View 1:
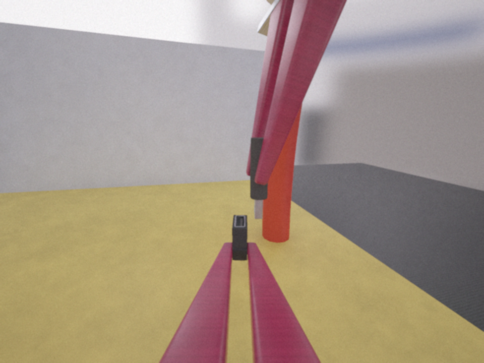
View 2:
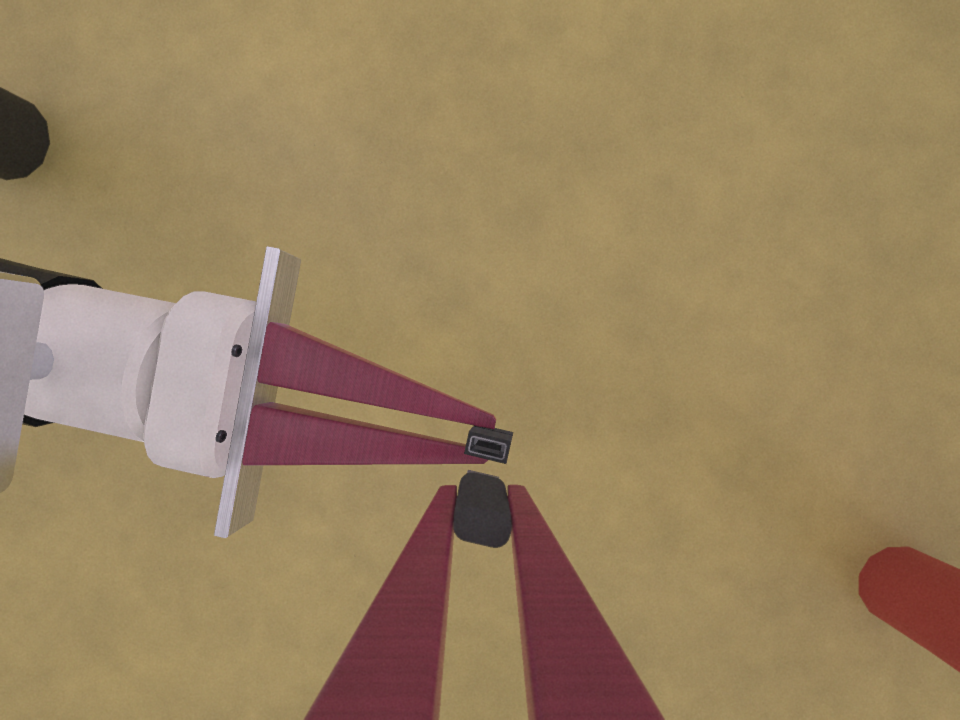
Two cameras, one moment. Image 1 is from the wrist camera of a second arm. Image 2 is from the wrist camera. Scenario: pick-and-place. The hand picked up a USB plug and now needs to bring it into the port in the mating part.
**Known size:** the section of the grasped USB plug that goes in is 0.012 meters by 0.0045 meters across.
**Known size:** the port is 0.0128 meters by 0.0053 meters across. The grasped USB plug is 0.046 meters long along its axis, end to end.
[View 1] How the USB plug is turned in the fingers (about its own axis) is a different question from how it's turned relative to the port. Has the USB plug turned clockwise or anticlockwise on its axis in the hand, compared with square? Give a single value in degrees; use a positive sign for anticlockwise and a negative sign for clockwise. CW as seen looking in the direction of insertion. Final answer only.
-13

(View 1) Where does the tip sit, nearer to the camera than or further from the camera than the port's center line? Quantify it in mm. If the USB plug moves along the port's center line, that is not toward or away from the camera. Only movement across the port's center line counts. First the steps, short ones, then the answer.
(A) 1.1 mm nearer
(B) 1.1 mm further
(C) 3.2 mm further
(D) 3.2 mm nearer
View 1: tip at [258, 215], port at [240, 221]
View 2: tip at [482, 478], port at [487, 447]
Let g be the gap along the axis, d the offset away from view 1's camera, and s the offset to the right in view 1
s ≈ 10.8 mm
In view 1 it looks 3.3 mm out along the axis: 0.87 g + 0.49 d - 0.02 s = 3.3
In view 2 it looks 3.3 mm across the axis (right is positive): 0.98 d + 0.21 s = 3.3
Solving: g = 3.4 mm, d = 1.1 mm
Final answer: B

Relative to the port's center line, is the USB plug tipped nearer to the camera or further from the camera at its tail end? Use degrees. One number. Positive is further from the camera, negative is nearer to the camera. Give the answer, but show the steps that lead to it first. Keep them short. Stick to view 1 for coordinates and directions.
If it were straight, the USB plug would be seen about 62° from end-on
It's seen about 68° from end-on
Its tail end leans 68 - 62 = 6° further from the camera, so its tip points nearer to the camera
Final answer: 6
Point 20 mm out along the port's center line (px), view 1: [240, 190]
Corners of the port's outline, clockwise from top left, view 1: [236, 215], [244, 216], [244, 226], [235, 226]
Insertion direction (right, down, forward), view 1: [0.00, 0.94, 0.33]
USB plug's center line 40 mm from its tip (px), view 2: [482, 519]
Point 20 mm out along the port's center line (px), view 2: [481, 459]
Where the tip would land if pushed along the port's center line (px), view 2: [483, 476]
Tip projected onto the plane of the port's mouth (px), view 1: [258, 220]
